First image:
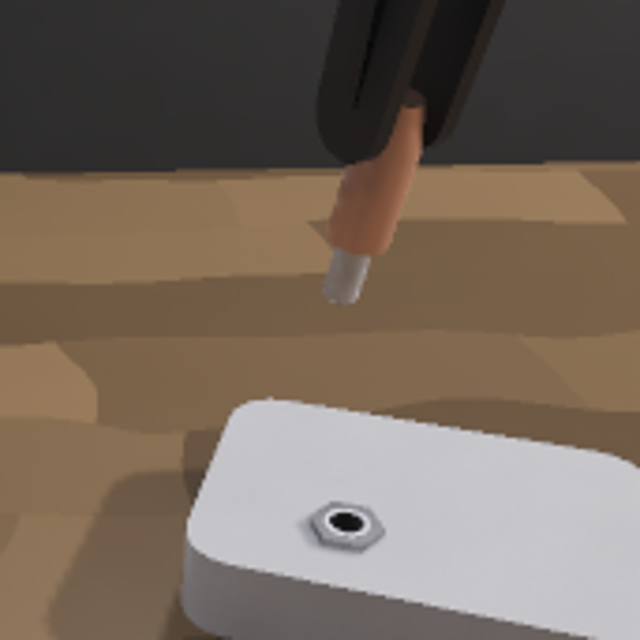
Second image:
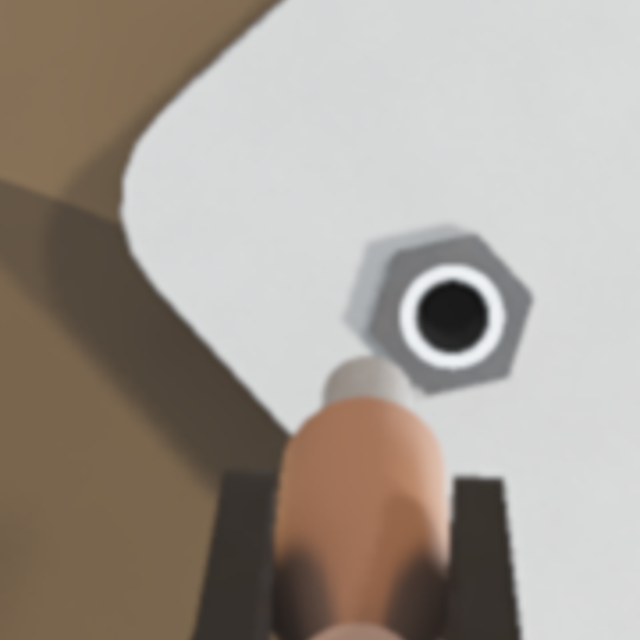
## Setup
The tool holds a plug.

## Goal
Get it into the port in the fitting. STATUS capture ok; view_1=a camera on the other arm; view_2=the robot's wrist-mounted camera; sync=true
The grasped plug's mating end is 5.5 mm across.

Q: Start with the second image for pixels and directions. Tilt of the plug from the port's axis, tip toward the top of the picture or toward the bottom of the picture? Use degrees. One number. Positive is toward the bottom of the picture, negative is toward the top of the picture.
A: -11.9
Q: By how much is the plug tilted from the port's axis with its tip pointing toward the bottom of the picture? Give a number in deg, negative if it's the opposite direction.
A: -11.9
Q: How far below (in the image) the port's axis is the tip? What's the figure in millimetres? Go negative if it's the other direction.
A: -3.5
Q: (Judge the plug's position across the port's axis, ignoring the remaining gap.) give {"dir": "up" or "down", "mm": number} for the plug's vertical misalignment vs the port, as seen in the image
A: {"dir": "up", "mm": 3.5}
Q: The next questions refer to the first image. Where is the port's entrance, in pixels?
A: x=347, y=522
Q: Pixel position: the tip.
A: x=338, y=297
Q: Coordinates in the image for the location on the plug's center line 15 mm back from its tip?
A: x=365, y=214
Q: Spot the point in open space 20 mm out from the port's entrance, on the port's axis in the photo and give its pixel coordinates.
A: x=363, y=425
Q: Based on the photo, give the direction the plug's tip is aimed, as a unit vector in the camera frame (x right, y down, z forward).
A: [-0.10, 0.71, 0.70]
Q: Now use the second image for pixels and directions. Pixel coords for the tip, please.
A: x=366, y=392
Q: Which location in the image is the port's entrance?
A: x=452, y=316
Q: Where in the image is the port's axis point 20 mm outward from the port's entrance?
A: x=458, y=369
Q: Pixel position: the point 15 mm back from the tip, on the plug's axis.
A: x=363, y=505
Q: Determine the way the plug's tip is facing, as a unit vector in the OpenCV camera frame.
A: [-0.01, -0.21, 0.98]
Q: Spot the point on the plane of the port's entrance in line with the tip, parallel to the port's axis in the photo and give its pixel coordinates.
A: x=373, y=272
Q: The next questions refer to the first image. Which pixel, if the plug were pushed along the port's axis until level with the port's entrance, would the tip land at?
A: x=306, y=522
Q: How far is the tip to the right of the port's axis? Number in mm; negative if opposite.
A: -6.8
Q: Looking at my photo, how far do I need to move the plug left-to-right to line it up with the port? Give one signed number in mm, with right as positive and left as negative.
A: +6.8 mm
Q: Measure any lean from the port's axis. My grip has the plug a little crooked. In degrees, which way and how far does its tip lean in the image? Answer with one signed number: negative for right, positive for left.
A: 8.2°
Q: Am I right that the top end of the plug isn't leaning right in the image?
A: No
